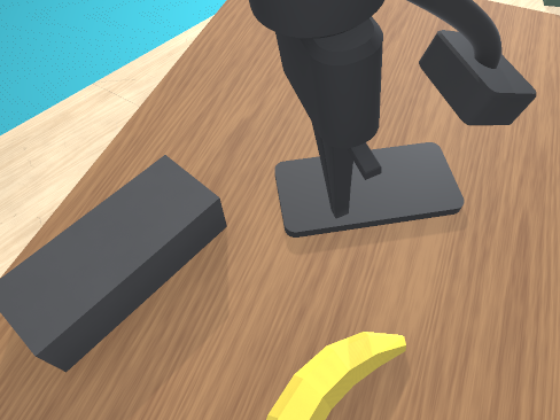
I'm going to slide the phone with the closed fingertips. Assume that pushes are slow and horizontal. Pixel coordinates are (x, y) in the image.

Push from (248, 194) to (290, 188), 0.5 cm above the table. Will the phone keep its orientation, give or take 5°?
Yes
